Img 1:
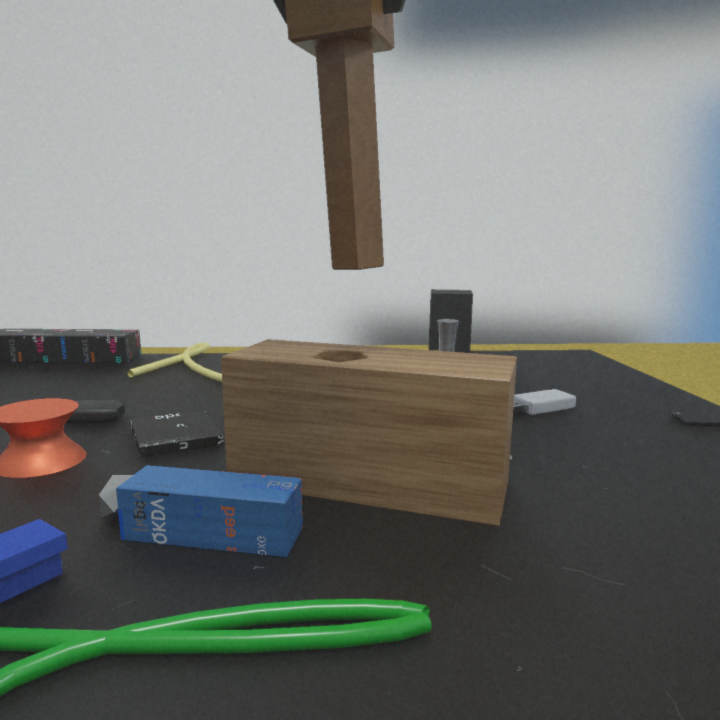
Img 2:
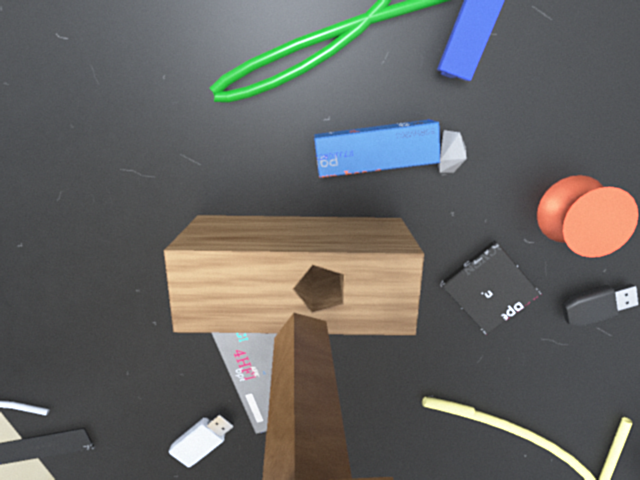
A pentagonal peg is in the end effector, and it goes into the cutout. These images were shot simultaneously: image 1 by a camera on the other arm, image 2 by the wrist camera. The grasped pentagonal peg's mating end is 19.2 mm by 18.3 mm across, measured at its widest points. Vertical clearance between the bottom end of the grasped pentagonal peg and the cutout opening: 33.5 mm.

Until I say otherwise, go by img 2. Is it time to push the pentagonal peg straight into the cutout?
Not yet. Tilt the pentagonal peg's tail end 3° left and 3° farther from the camera, pivoting on its tip. Move the pentagonal peg 6.4 mm right and 1.8 mm closer to the camera. Then guide it straight in.
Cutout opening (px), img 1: (340, 355)
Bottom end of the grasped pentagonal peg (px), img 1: (358, 267)
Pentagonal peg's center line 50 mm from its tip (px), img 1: (348, 123)
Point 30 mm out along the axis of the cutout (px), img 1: (340, 277)
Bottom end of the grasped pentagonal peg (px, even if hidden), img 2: (303, 335)
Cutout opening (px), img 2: (320, 289)
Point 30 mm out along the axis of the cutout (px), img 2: (321, 326)
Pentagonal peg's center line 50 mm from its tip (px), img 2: (307, 441)
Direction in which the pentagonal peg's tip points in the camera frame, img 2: [-0.06, -0.29, 0.95]
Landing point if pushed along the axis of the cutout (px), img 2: (305, 293)
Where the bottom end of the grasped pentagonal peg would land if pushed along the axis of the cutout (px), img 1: (357, 355)
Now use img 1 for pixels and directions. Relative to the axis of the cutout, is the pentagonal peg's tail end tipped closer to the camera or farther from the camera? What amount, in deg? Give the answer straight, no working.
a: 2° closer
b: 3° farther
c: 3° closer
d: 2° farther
a
